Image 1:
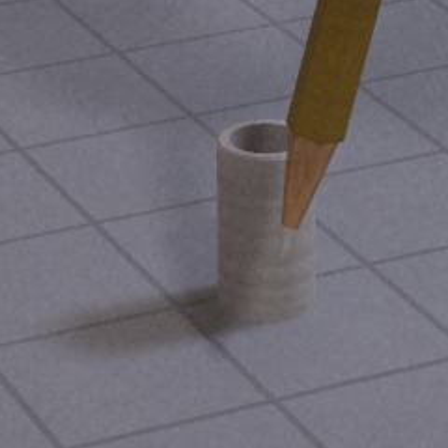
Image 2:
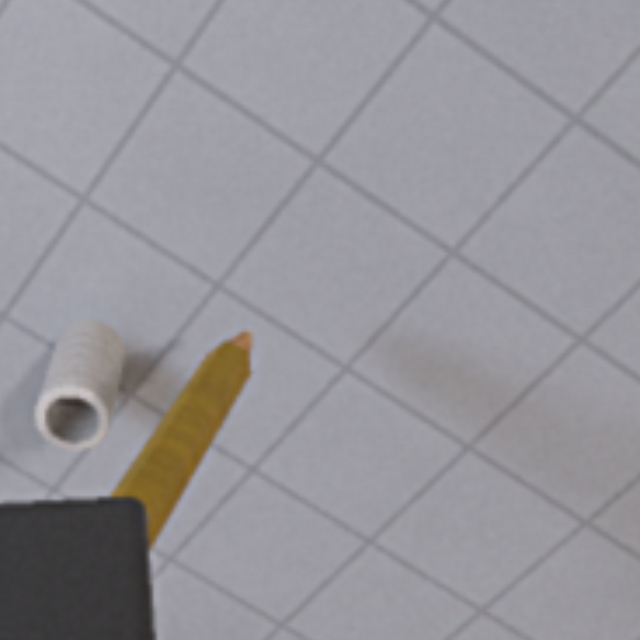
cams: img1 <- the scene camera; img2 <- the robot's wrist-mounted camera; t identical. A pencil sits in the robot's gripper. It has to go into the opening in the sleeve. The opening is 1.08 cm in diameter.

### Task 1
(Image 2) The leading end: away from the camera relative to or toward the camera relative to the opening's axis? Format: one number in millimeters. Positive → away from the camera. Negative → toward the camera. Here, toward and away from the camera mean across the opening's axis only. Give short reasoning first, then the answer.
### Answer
Image 2: leading end at (250, 329), opening at (72, 420)
Image 1: leading end at (281, 256), opening at (266, 138)
Let g be the gap along the axis, d the offset away from image 2's camera, and s the offset to the right in image 2
s ≈ 29.6 mm
In image 2 it looks -23.6 mm out along the axis: 0.57 g + 0.82 d - 0.09 s = -23.6
In image 1 it looks -15.6 mm out along the axis: 0.91 g + 0.25 d - 0.32 s = -15.6
Solving: g = 0.3 mm, d = -25.8 mm
Answer: -25.8

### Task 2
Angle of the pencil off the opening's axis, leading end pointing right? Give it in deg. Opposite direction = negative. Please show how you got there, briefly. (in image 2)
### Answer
Leading end at (250, 329)
50 mm back along its center line: (181, 440)
If it were straight, that would be at (241, 498)
The difference has a component of 69.7 px left
At about 6.95 px/mm, that's 69.7 / 6.95 = 10.0 mm
Its rear end leans asin(10.0 / 50) = 12° that way, so its leading end points right
Answer: 12

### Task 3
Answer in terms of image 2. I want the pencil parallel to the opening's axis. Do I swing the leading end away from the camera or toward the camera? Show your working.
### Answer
Leading end at (250, 329)
50 mm back along its center line: (181, 440)
If it were straight, that would be at (241, 498)
The difference has a component of 41.1 px toward the camera
At about 5.66 px/mm, that's 41.1 / 5.66 = 7.3 mm
Its rear end leans asin(7.3 / 50) = 8° that way, so its leading end points away from the camera
Answer: Toward

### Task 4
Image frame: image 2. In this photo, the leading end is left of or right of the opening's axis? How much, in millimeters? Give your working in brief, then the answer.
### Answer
Leading end at (250, 329), opening at (72, 420)
Gap along the axis ≈ 0.3 mm
Pushed straight in, it lands at (250, 328)
Its miss has a component of 160.6 px right
Scale that way ≈ 5.42 px/mm
Offset = 160.6 / 5.42 = 29.6 mm
Answer: Right, 29.6 mm

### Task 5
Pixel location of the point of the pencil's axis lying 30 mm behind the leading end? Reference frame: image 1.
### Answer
(336, 47)

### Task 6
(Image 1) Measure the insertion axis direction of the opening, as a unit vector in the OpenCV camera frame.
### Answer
[0.02, 0.93, 0.36]

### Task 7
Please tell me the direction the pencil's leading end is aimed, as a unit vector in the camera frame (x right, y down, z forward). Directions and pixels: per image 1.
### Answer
[-0.22, 0.93, 0.30]

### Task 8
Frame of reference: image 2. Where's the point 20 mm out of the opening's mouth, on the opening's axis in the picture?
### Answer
(56, 481)

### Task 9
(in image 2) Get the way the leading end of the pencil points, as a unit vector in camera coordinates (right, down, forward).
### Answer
[0.33, -0.38, 0.87]

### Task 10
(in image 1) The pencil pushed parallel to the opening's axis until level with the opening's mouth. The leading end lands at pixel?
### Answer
(281, 257)
